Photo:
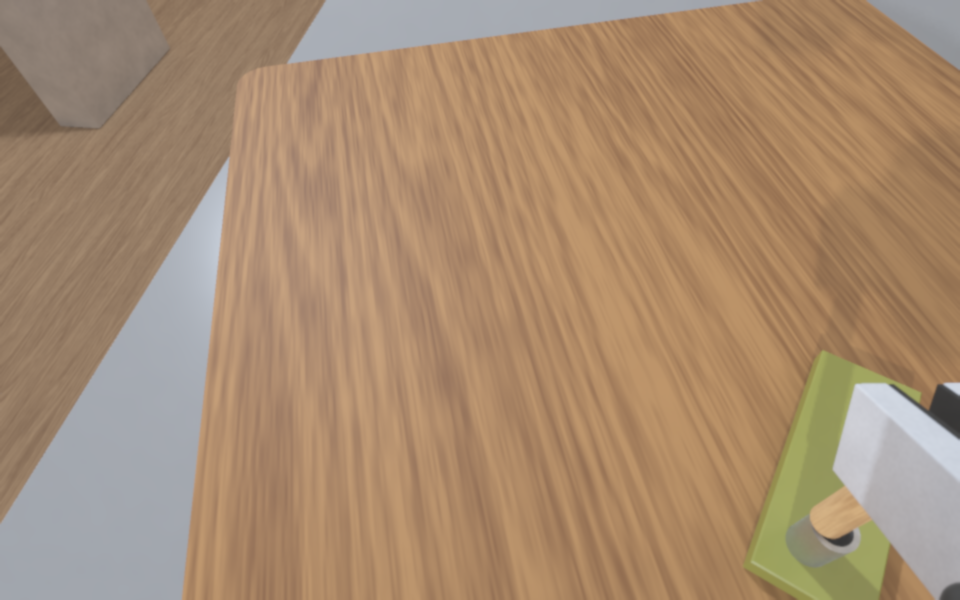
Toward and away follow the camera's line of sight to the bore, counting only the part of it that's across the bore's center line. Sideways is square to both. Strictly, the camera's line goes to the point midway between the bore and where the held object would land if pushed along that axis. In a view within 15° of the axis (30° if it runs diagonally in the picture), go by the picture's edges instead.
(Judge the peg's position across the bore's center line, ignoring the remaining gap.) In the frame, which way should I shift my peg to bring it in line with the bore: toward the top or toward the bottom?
bottom
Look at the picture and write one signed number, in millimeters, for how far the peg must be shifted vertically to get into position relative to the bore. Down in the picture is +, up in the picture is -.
+2.2 mm
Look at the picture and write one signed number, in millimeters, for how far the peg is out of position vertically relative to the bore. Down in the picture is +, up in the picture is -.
-2.2 mm
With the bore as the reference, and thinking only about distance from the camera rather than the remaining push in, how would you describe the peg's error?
Closer to the camera than the target
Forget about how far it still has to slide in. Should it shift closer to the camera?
No
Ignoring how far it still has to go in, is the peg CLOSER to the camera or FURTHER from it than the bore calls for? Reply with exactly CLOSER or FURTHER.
CLOSER
